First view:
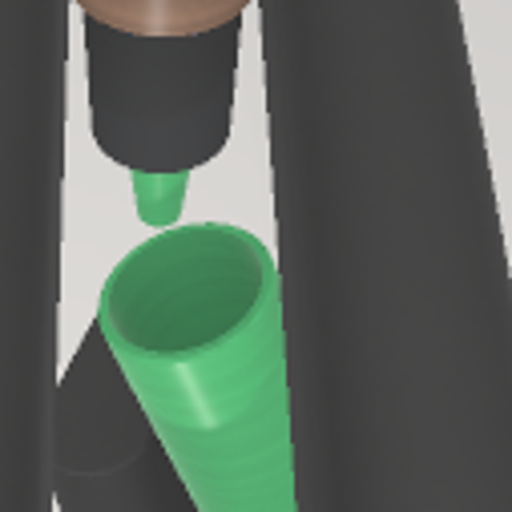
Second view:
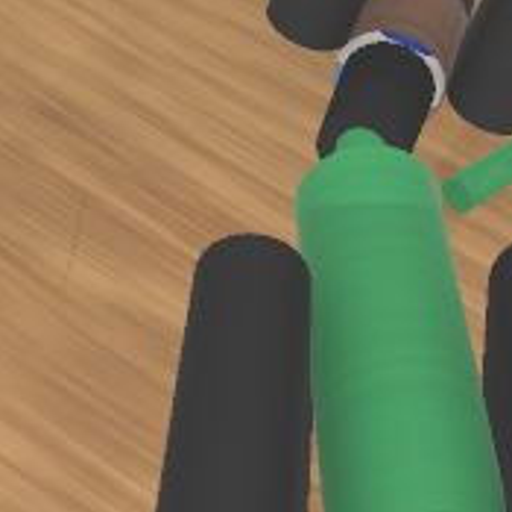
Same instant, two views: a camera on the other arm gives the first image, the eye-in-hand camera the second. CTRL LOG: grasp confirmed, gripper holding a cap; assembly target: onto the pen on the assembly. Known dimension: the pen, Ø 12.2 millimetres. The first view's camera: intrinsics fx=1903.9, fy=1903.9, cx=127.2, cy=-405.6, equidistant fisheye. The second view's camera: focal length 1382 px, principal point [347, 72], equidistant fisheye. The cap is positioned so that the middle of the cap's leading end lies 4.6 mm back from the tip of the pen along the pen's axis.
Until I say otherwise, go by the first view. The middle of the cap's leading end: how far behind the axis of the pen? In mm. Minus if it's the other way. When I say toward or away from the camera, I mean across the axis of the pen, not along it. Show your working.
The first view: leading end at [184, 289], pen at [159, 210]
The second view: leading end at [366, 200], pen at [342, 200]
Let g be the gap along the axis, d the offset away from the first view's camera, and s the offset to the right in the first view
s ≈ 2.2 mm
In the first view it looks 6.5 mm out along the axis: 0.67 g - 0.74 d + 0.01 s = 6.5
In the second view it looks -0.9 mm out along the axis: 0.6 g + 0.8 d + 0.02 s = -0.9
Solving: g = 4.6 mm, d = -4.6 mm
=> -4.6
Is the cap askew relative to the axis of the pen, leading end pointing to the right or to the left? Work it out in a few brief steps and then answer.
Leading end at [184, 289]
30 mm back along its center line: [279, 486]
If it were straight, that would be at [177, 487]
The difference has a component of 101.3 px to the right
At about 10.78 px/mm, that's 101.3 / 10.78 = 9.4 mm
Its rear end leans asin(9.4 / 30) = 18° that way, so its leading end points to the left
=> left
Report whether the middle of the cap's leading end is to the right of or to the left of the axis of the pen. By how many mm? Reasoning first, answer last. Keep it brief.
Leading end at [184, 289], pen at [159, 210]
Gap along the axis ≈ 4.6 mm
Pushed straight on, it lands at [185, 253]
Its miss has a component of 27.4 px to the right
Scale that way ≈ 12.3 px/mm
Offset = 27.4 / 12.3 = 2.2 mm
=> right, 2.2 mm
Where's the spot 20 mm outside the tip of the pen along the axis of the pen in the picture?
[156, 356]
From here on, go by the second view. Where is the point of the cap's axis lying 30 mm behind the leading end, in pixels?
[399, 414]
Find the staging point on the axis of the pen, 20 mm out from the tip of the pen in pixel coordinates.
[297, 314]
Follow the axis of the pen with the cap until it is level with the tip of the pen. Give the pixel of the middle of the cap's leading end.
[374, 177]
